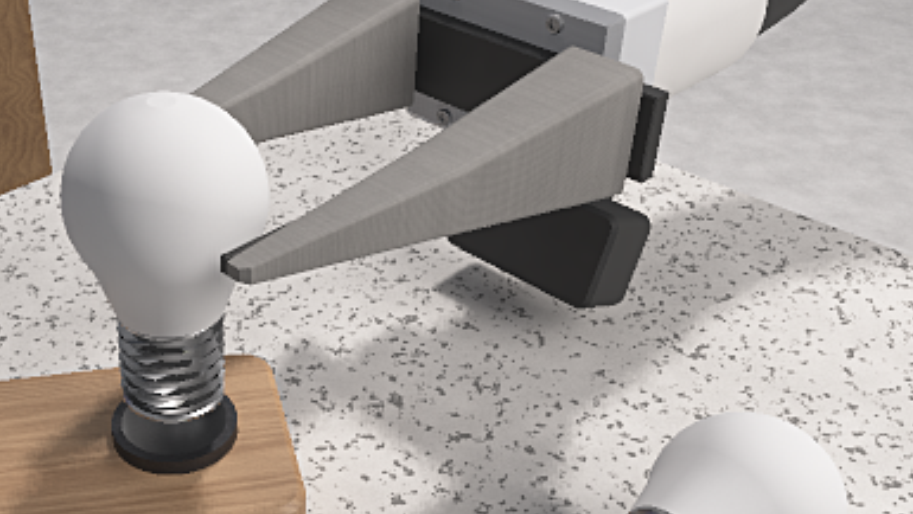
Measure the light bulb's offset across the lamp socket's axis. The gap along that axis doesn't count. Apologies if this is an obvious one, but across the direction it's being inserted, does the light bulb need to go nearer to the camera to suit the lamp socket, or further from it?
further

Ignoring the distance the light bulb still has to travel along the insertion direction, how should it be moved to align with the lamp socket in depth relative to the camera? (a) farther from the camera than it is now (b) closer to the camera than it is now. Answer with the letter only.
a

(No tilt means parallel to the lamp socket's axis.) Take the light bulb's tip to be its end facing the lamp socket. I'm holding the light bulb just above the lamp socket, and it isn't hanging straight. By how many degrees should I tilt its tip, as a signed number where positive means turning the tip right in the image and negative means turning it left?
2°

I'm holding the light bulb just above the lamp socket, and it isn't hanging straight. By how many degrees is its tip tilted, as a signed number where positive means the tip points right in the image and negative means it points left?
-2°

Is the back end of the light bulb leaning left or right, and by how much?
Right, 2°
